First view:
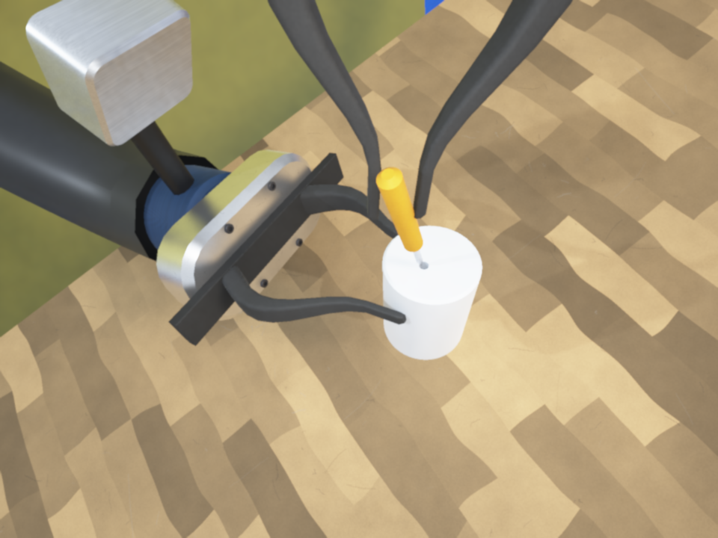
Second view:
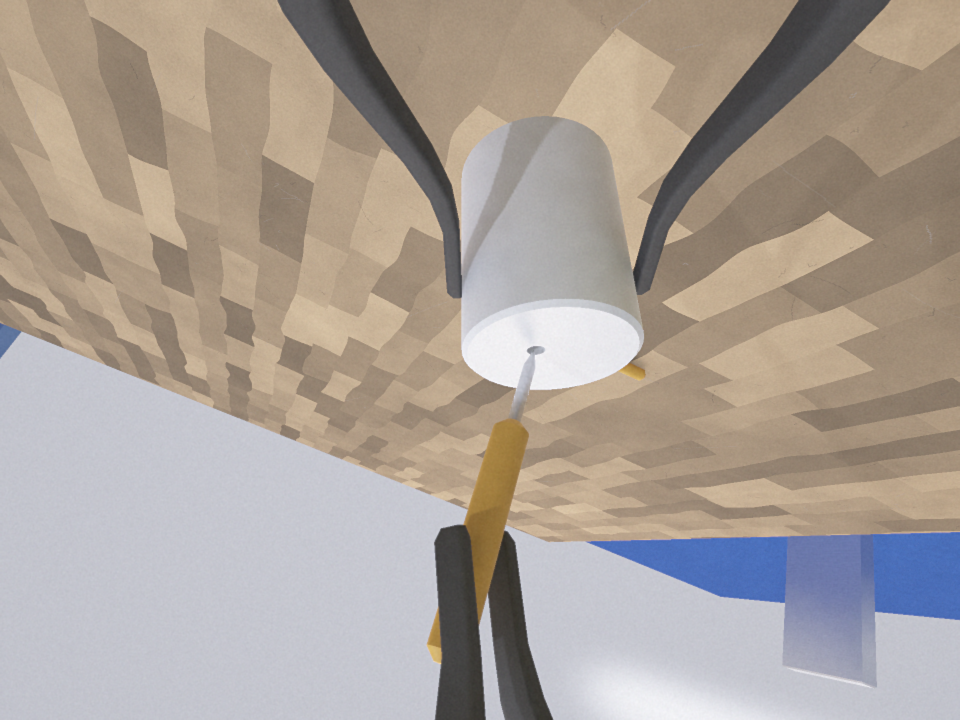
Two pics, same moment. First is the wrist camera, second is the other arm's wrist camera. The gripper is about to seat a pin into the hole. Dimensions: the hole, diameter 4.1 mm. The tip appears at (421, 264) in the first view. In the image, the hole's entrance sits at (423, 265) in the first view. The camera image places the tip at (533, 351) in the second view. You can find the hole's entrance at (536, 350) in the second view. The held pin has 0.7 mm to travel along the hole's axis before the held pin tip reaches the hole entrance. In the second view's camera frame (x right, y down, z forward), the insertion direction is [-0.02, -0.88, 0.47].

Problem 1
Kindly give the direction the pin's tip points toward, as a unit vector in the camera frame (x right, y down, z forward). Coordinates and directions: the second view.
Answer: [0.28, -0.81, 0.52]
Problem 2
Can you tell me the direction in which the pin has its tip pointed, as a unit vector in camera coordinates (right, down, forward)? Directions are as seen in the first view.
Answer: [0.28, 0.38, 0.88]
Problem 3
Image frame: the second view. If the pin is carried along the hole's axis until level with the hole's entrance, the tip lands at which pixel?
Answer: (533, 348)
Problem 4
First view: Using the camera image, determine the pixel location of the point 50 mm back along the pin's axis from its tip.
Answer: (395, 195)
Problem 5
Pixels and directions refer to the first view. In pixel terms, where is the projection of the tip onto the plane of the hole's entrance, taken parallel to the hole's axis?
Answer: (421, 265)
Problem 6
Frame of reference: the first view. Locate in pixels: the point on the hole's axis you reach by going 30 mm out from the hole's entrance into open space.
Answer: (430, 211)
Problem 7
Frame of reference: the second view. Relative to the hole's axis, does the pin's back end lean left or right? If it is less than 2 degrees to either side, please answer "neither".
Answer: left
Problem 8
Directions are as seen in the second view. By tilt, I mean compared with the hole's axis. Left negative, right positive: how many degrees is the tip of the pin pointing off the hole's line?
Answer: 16°
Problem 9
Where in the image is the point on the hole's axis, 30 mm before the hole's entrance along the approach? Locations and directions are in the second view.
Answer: (546, 490)
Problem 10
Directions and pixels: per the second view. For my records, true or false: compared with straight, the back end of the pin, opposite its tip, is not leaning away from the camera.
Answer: True
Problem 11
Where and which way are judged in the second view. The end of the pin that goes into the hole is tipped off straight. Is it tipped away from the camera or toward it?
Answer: away
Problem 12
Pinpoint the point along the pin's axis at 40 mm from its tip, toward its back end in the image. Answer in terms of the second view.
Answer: (481, 536)
